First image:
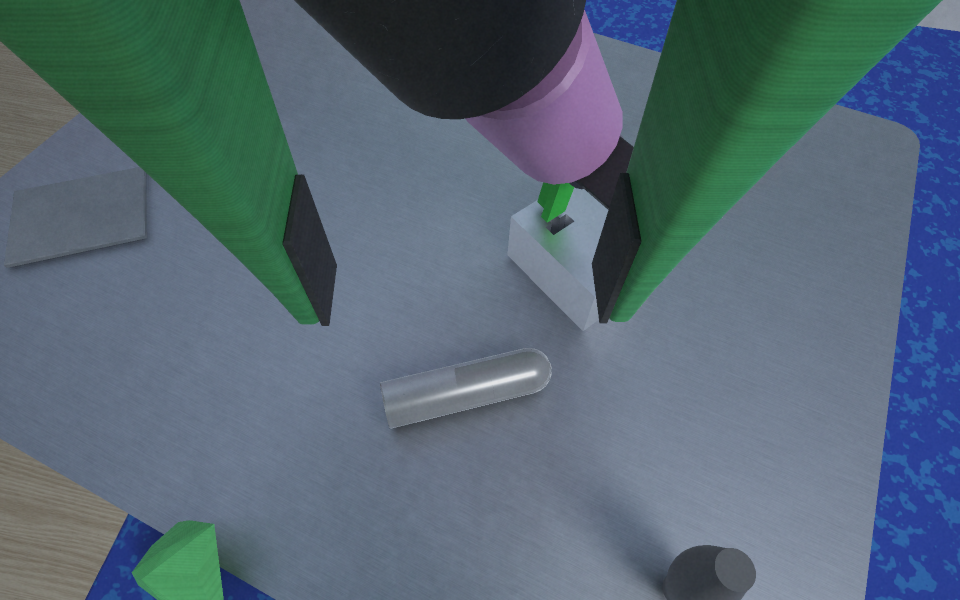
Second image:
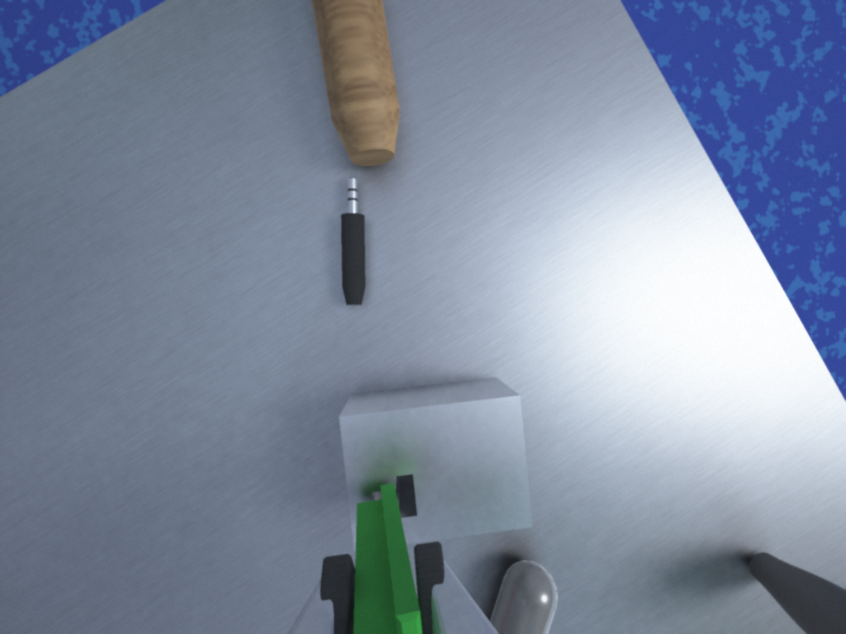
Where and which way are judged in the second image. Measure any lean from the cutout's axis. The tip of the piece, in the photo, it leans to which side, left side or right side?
left

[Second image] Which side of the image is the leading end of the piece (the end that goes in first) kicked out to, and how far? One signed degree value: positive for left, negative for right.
5°

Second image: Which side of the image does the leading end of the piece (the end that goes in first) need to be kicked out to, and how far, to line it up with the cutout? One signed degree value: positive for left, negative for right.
-5°

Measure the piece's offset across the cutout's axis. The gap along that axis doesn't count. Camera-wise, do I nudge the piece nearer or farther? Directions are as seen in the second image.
nearer

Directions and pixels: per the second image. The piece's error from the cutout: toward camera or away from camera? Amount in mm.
Away from camera, 1.2 mm.

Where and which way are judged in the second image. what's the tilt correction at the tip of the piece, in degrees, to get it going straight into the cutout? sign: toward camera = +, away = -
+3°

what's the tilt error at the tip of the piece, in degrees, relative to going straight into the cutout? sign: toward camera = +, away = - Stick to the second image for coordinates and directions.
-3°

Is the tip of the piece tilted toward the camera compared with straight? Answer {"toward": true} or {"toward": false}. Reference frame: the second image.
{"toward": false}

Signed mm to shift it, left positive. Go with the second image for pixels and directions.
-5.2 mm
